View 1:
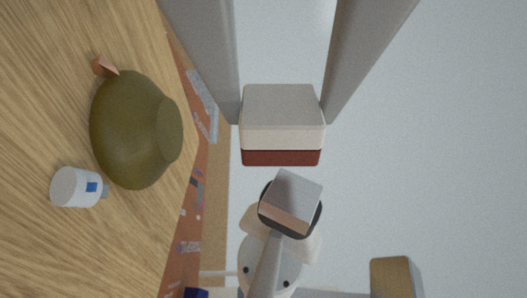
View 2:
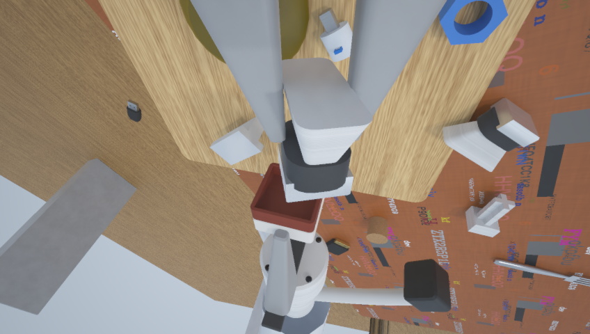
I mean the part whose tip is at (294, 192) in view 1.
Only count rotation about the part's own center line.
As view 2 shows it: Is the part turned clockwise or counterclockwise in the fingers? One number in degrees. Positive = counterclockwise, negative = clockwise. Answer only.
9.1
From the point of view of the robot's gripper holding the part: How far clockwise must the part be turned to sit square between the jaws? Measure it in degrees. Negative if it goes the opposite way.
9.1
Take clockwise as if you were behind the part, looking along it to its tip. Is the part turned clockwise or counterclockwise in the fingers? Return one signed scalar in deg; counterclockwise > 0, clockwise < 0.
9.1
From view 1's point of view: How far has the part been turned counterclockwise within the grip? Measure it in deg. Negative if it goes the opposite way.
-9.1
